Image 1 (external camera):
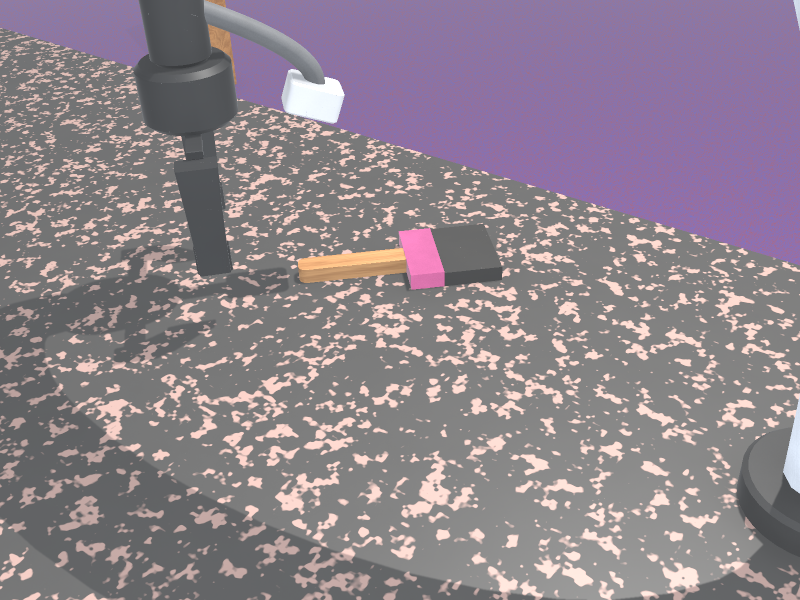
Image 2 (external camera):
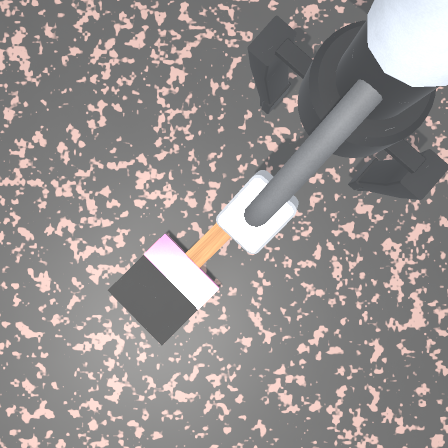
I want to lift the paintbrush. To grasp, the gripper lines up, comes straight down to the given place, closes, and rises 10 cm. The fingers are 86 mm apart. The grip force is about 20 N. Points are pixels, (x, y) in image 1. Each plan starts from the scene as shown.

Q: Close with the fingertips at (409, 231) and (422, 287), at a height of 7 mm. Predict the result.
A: It's held firmly, and lifts cleanly.

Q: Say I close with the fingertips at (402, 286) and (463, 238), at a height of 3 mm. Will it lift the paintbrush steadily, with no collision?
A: No.

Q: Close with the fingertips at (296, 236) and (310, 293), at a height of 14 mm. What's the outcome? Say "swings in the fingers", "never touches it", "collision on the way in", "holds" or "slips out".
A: never touches it

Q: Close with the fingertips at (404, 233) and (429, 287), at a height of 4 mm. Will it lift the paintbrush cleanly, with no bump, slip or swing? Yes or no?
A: Yes

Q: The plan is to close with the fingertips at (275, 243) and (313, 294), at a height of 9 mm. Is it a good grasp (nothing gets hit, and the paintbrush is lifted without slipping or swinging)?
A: Yes.

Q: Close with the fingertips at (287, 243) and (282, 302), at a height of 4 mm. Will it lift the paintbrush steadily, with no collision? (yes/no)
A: no

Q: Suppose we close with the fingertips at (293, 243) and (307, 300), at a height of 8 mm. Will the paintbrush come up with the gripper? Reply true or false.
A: true

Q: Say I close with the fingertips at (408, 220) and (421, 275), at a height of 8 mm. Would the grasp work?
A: No

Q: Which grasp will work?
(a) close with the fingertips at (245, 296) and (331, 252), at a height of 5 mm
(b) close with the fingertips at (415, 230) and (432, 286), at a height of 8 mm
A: (b)
